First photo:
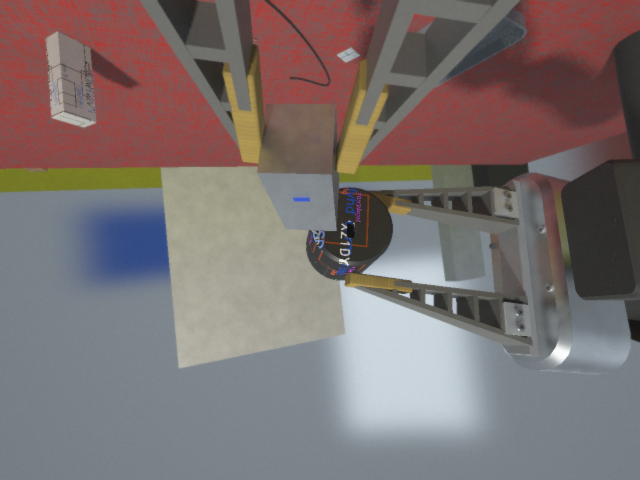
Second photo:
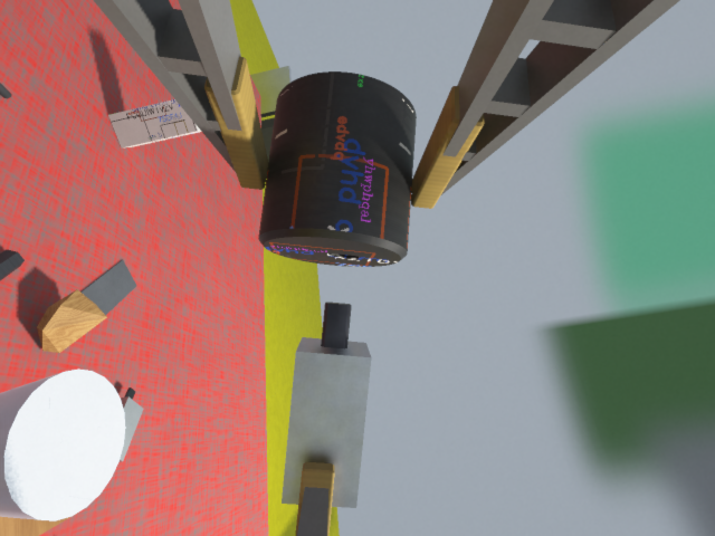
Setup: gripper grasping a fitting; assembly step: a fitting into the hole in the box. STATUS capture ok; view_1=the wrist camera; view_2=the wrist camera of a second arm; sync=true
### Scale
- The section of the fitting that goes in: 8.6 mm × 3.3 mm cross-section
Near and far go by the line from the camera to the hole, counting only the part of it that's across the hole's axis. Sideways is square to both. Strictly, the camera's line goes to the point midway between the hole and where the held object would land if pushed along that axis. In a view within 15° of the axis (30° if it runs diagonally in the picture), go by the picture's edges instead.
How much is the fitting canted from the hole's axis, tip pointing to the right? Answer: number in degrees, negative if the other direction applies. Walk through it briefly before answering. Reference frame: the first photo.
Tip at x=315, y=216
50 mm back along its center line: x=301, y=155
If it were straight, that would be at x=331, y=157
The difference has a component of 28.0 px to the left
At about 3.31 px/mm, that's 28.0 / 3.31 = 8.5 mm
Its rear end leans asin(8.5 / 50) = 10° that way, so its tip points to the right
Answer: 10
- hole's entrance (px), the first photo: x=350, y=229
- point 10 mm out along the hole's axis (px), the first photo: x=355, y=222
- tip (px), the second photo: x=338, y=303
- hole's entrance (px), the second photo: x=343, y=256
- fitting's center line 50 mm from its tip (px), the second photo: x=323, y=457
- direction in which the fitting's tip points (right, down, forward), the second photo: [0.10, -1.00, -0.02]
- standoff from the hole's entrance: 12.1 mm
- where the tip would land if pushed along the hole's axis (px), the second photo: x=341, y=266
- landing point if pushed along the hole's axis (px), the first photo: x=313, y=226
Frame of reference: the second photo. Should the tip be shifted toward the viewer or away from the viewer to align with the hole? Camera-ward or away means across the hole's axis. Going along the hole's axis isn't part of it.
toward
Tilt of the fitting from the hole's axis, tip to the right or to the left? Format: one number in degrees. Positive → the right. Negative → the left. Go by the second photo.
0
